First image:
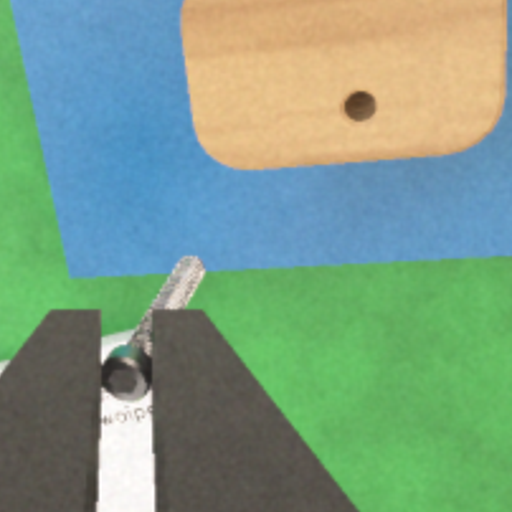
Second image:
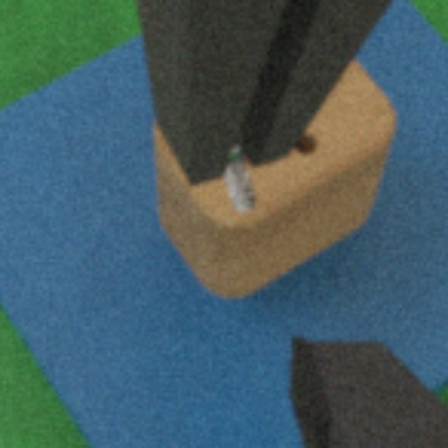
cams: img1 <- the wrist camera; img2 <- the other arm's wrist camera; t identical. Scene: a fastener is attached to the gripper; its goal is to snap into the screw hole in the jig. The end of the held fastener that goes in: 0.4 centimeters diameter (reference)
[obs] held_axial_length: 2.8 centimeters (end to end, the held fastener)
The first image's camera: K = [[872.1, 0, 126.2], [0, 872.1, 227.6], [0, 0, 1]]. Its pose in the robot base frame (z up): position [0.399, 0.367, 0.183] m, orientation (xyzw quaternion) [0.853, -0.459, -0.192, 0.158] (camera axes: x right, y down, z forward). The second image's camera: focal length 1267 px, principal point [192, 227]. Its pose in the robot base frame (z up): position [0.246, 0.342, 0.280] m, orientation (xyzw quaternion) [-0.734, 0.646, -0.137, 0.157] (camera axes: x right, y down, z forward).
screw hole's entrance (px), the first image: [360, 108]
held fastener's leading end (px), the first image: [191, 267]
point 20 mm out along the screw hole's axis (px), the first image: [368, 158]
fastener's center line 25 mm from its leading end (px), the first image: [132, 365]
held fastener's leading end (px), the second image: [245, 202]
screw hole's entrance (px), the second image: [305, 142]
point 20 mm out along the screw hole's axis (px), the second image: [314, 92]
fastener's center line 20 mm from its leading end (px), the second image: [231, 157]
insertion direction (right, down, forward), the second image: [0.00, 0.41, 0.91]
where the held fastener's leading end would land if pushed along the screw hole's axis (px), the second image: [241, 252]
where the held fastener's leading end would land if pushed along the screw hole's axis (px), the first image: [208, 198]
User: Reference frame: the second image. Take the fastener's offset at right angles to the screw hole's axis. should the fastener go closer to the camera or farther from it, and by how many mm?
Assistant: farther from the camera, 26.1 mm
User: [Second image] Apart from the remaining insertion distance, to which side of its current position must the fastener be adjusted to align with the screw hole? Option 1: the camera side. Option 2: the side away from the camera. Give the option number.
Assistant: 2
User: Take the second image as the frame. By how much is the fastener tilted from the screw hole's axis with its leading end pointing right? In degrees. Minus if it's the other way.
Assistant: 8.1
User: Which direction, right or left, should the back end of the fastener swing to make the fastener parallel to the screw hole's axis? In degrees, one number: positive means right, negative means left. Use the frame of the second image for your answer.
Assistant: 8.1
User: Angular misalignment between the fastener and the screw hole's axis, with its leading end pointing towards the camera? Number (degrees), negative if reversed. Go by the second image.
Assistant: -4.3
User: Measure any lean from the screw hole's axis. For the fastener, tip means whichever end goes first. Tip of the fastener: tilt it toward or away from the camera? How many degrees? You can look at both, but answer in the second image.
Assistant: Toward, 4.3°
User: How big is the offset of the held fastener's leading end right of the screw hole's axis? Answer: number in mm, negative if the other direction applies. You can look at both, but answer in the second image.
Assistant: -9.8
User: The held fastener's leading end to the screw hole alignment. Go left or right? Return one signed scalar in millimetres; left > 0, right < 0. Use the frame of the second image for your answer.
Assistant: -9.8
